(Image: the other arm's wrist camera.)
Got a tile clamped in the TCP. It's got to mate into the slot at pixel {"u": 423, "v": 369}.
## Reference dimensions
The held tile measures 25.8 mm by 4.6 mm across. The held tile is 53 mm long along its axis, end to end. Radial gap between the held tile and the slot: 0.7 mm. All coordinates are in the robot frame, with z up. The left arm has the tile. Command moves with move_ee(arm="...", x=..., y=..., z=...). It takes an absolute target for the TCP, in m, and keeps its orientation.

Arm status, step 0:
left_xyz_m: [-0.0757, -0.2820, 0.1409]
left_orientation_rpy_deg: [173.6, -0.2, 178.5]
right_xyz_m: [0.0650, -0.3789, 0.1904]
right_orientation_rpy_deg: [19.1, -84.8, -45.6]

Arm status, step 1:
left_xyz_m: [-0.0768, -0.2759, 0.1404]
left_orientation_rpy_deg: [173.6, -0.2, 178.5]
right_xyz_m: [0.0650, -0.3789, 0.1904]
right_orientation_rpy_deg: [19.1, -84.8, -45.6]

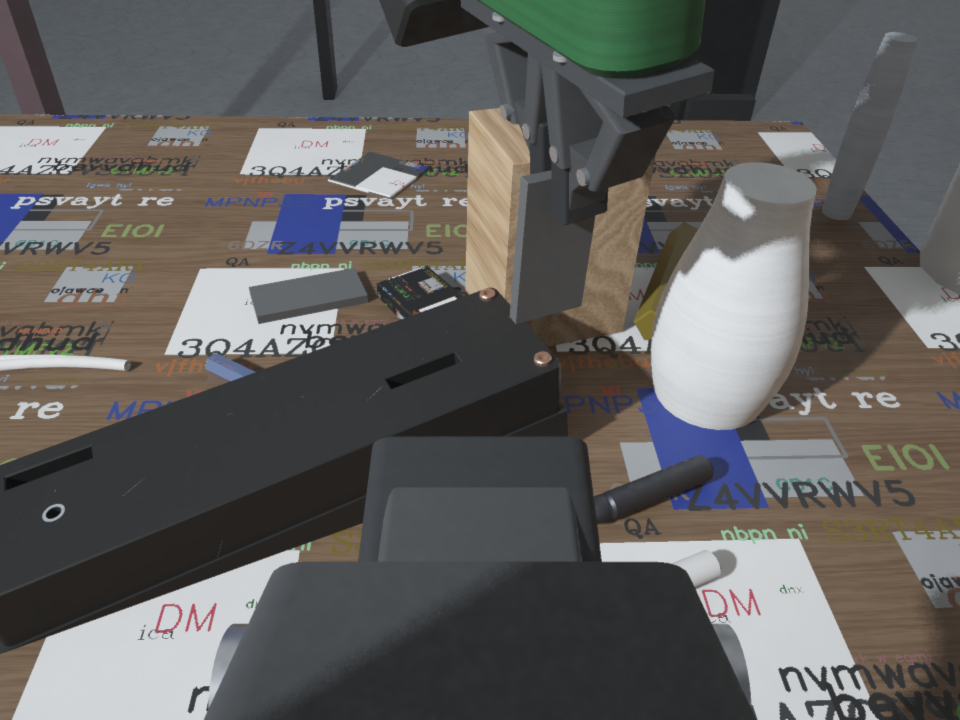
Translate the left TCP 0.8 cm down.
move_ee(arm="left", x=-0.0768, y=-0.2759, z=0.1324)
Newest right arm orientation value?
[19.1, -84.8, -45.6]
